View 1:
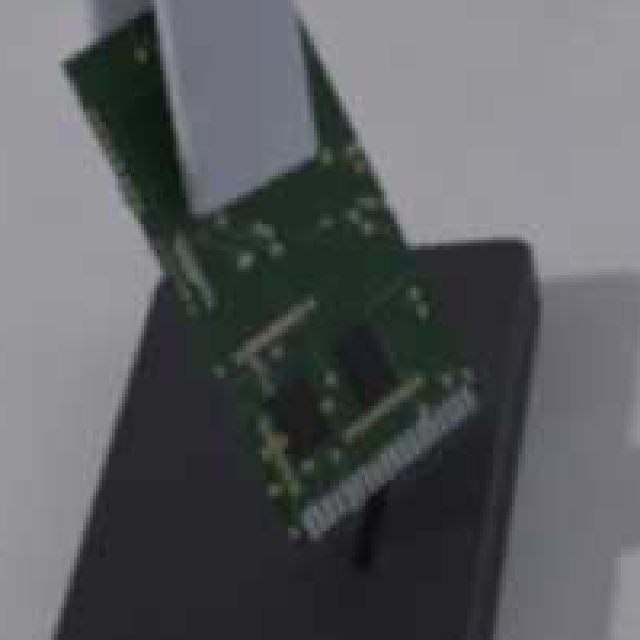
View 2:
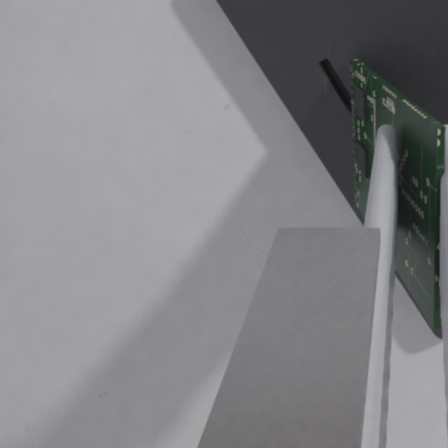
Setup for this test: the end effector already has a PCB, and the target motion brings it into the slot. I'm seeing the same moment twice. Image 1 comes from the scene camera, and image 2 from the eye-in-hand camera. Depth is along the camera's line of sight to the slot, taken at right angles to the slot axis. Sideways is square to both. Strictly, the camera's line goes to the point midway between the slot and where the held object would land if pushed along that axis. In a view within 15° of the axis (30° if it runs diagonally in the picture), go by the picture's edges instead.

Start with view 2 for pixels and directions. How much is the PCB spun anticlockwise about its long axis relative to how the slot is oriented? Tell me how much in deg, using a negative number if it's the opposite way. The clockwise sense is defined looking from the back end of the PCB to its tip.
-31
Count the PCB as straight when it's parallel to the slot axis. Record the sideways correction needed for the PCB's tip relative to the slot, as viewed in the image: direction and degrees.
Right, 18°
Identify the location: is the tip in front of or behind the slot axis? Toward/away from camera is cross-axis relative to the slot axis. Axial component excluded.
Behind
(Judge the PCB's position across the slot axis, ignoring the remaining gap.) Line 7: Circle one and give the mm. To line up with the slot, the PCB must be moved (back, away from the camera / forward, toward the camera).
Forward, toward the camera, 2 mm
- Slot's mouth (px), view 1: [378, 489]
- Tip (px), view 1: [394, 475]
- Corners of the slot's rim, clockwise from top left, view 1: [382, 414], [403, 412], [373, 569], [351, 571]
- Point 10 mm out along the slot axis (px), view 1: [366, 423]
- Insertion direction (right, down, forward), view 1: [0.06, 0.89, 0.45]
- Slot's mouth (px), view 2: [363, 125]
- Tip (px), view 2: [354, 131]
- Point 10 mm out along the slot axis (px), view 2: [357, 135]
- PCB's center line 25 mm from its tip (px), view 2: [378, 159]
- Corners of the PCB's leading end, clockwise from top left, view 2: [349, 58], [356, 58], [359, 199], [353, 200]
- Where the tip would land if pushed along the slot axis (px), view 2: [355, 130]
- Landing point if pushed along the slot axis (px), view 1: [396, 487]
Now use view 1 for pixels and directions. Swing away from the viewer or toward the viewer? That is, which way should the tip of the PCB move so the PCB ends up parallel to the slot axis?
Away
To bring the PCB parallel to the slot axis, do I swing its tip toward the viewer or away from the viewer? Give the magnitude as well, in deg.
Away, 14 degrees
